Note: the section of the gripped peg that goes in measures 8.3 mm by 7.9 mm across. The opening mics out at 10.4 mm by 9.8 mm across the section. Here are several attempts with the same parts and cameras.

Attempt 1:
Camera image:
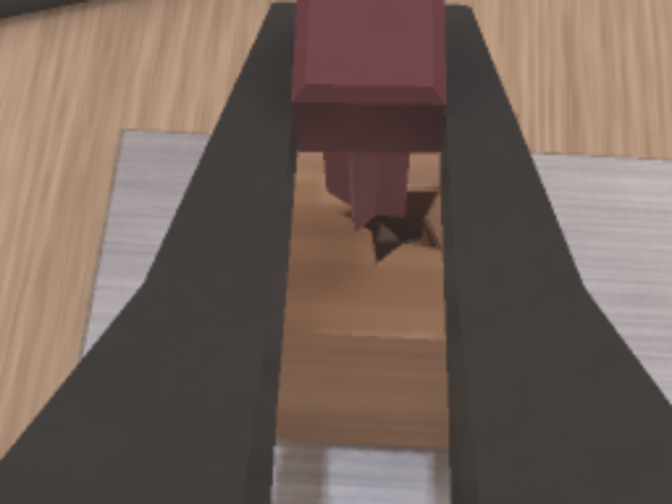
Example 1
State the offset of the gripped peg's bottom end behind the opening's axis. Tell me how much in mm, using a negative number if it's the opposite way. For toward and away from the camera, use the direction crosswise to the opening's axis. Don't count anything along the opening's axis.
0
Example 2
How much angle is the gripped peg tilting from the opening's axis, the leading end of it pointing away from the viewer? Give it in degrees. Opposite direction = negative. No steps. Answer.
+9.0
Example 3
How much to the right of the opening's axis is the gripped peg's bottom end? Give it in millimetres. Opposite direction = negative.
-3
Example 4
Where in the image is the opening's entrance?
[395, 215]
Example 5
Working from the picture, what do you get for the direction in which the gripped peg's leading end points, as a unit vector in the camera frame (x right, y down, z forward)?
[-0.04, 0.46, 0.89]

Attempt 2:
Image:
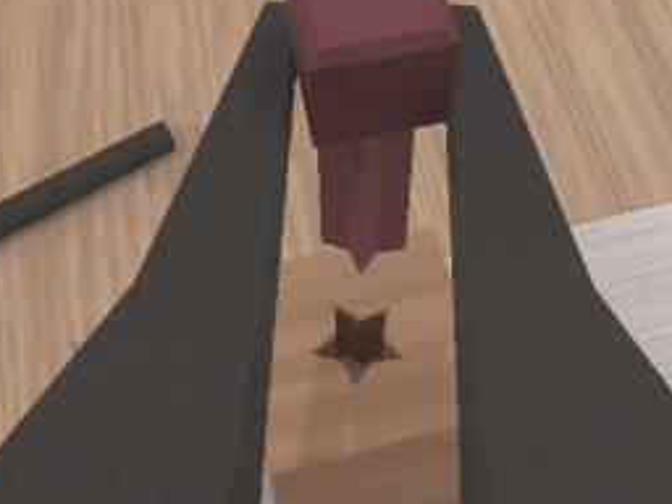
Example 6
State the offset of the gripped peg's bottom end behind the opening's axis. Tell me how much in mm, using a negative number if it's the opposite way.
-5
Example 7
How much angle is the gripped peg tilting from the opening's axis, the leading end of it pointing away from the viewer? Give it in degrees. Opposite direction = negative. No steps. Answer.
+4.5
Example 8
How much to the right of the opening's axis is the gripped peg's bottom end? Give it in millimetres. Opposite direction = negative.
+1
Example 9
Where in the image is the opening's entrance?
[358, 342]
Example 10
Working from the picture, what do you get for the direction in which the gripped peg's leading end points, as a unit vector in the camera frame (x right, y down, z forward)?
[-0.04, 0.61, 0.79]
